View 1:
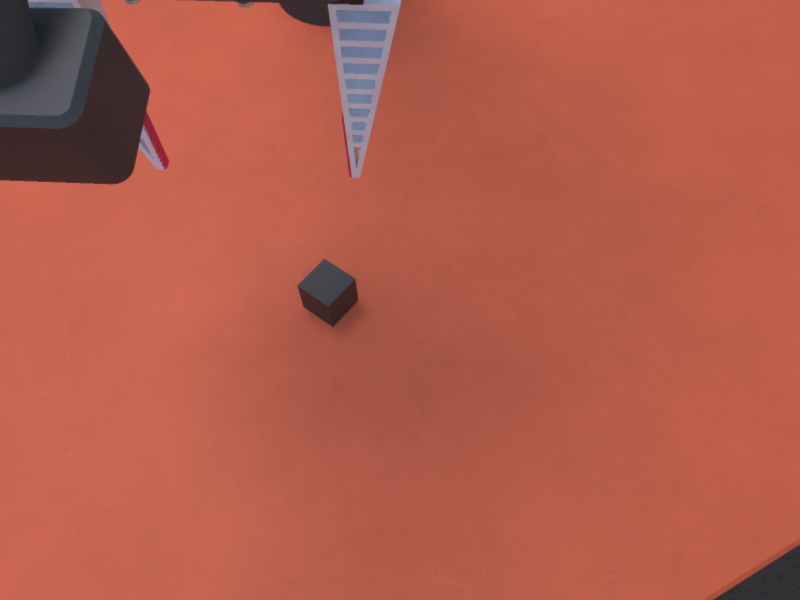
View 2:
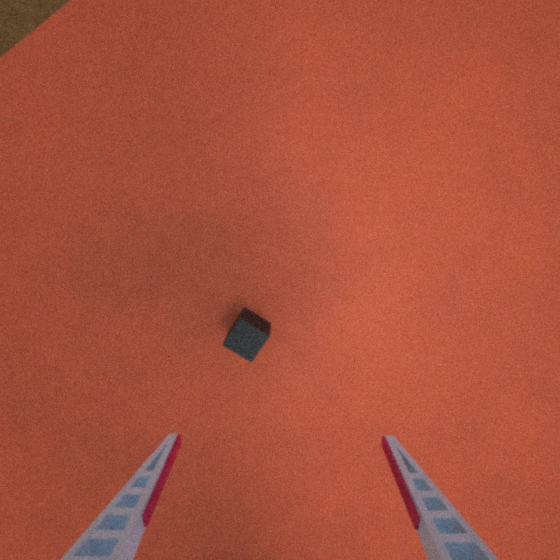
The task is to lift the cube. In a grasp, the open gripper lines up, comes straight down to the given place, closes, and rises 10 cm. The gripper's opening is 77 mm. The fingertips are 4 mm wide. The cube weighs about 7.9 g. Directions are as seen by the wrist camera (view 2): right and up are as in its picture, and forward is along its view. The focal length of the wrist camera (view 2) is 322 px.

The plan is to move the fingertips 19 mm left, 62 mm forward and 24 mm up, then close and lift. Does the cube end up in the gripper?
No
